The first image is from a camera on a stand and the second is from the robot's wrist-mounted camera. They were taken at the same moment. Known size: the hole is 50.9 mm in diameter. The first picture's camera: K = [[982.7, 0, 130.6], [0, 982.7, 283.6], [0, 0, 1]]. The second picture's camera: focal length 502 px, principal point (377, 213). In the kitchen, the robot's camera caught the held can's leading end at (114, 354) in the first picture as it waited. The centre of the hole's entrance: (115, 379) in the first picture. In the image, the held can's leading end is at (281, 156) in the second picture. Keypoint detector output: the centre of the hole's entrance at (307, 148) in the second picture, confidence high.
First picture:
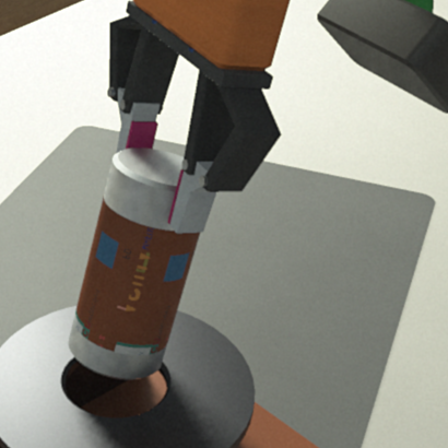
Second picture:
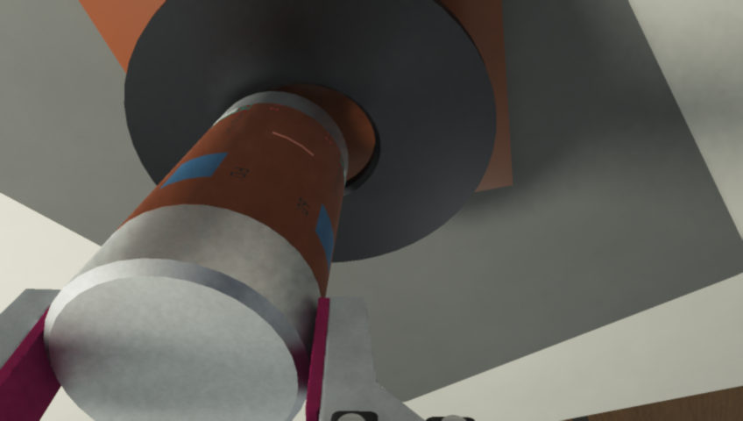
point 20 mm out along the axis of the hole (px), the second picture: (302, 183)
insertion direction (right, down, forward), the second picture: [-0.02, -0.70, 0.71]
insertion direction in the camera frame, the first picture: [-0.01, 0.81, 0.59]
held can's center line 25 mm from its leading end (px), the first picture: (125, 311)

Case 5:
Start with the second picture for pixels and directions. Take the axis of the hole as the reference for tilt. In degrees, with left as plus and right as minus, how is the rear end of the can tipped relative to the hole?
+6°

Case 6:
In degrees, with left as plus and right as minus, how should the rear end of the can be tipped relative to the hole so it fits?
-6°
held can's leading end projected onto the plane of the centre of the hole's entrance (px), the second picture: (284, 141)

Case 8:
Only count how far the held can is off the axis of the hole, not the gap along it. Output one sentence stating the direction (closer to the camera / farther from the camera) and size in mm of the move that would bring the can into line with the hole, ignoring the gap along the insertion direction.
Move it 1.2 mm farther from the camera.

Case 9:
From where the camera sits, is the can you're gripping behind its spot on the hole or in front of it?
In front

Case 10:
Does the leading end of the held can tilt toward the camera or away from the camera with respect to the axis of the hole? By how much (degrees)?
15 degrees away

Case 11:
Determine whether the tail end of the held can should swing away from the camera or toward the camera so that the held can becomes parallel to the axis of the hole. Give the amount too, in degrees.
15 degrees away
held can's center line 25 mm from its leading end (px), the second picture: (266, 187)

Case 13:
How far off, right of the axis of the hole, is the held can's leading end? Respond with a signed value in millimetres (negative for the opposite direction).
-8.6
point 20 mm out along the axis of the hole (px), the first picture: (116, 348)
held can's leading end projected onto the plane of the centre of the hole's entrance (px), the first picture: (114, 367)

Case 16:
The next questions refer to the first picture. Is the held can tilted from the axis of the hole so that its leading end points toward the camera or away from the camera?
toward

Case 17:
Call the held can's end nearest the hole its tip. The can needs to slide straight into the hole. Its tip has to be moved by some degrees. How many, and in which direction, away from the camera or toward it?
9 degrees, away from the camera.
